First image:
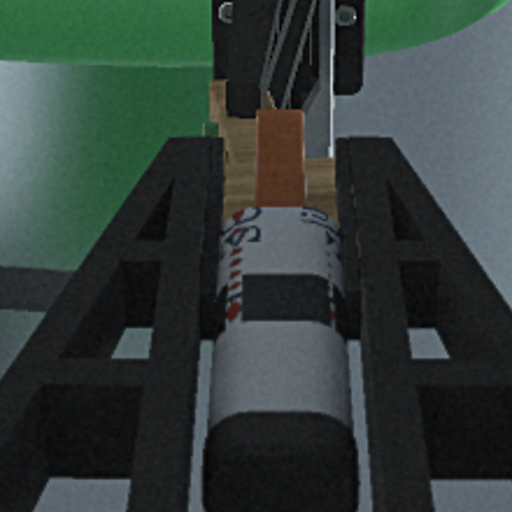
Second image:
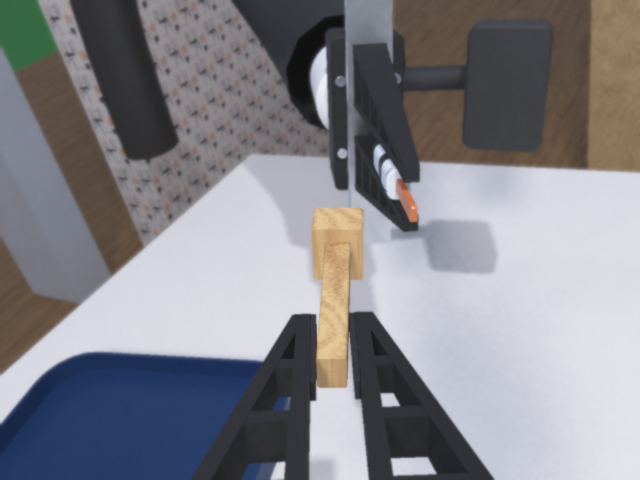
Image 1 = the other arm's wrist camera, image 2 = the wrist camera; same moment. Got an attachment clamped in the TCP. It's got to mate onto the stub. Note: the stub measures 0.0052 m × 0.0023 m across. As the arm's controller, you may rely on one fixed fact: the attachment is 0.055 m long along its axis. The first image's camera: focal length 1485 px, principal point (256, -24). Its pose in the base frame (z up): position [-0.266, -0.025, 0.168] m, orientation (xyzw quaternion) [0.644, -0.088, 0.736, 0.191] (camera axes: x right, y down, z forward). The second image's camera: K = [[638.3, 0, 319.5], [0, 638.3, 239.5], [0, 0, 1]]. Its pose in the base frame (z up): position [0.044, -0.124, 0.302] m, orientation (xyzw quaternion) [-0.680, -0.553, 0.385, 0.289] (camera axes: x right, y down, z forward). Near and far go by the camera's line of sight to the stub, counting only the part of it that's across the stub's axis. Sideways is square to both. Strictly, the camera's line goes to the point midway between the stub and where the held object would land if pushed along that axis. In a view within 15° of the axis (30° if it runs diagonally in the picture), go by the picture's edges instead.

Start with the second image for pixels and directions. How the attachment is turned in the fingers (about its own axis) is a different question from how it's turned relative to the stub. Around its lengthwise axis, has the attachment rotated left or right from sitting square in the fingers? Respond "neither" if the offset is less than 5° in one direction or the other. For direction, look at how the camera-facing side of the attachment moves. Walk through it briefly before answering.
Across its leading end, its midline runs from (314, 232) to (363, 232)
Square in the fingers, that would run from (314, 232) to (363, 232)
So it's rolled about 0°
Answer: neither

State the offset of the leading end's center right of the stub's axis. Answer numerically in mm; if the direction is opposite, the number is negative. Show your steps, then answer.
Leading end at (339, 232), stub at (414, 215)
Gap along the axis ≈ 11.1 mm
Pushed straight on, it lands at (335, 216)
Its miss has a component of 74.5 px left
Scale that way ≈ 3.31 px/mm
Offset = 74.5 / 3.31 = 22.5 mm
Answer: -22.5

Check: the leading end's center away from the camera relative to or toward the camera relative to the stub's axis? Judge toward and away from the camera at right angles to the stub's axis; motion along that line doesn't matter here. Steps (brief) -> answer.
The second image: leading end at (339, 232), stub at (414, 215)
The first image: leading end at (288, 247), stub at (280, 116)
Let g be the gap along the axis, d the offset away from the second image's camera, and s the offset to the right in the second image
s ≈ -22.5 mm
In the second image it looks -5.2 mm out along the axis: 0.44 g + 0.89 d + 0.12 s = -5.2
In the first image it looks 1.1 mm across the axis (right is positive): -0.95 d + 0.31 s = 1.1
Solving: g = 11.5 mm, d = -8.5 mm
Answer: toward

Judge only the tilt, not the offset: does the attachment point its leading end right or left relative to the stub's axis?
right
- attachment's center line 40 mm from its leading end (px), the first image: (248, 132)
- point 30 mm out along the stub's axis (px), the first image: (279, 8)
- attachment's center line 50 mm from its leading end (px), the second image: (332, 356)
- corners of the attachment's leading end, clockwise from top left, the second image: (313, 207), (363, 207), (363, 256), (316, 256)
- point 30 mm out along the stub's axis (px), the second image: (437, 260)
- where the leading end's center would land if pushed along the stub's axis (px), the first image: (289, 298)
